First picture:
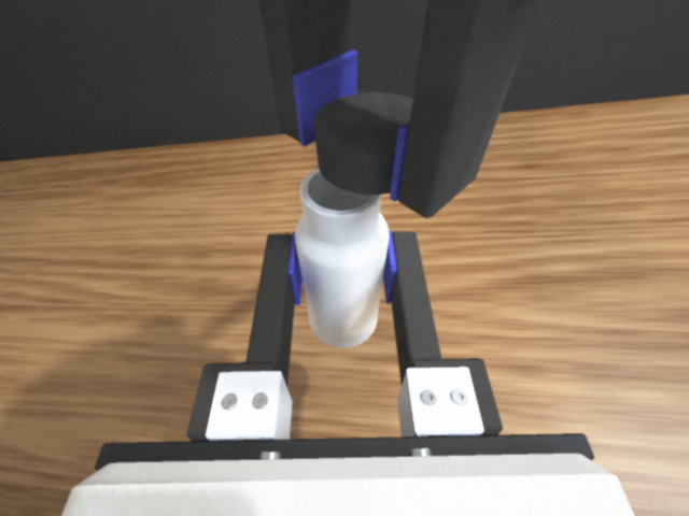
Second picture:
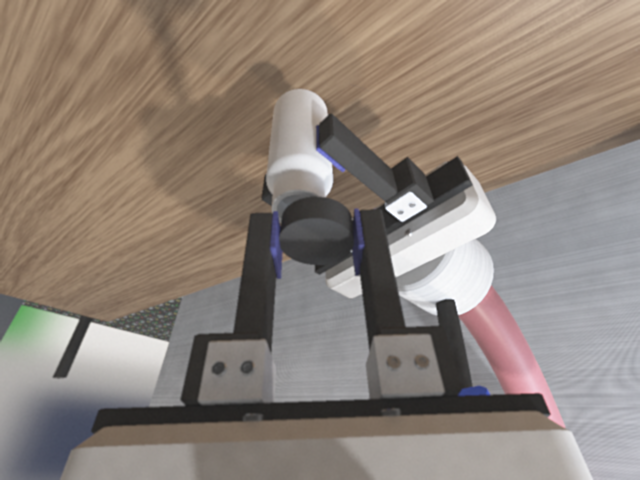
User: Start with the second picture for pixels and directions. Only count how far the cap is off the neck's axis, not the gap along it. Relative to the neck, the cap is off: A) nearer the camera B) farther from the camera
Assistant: A
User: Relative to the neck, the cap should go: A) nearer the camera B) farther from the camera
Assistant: B
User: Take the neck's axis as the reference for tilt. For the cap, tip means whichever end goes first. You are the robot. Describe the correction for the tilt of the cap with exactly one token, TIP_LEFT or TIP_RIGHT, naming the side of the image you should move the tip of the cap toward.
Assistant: TIP_LEFT
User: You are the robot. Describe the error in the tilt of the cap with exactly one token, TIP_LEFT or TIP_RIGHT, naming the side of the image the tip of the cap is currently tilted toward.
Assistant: TIP_RIGHT
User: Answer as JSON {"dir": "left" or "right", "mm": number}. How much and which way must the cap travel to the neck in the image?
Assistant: {"dir": "left", "mm": 8.1}
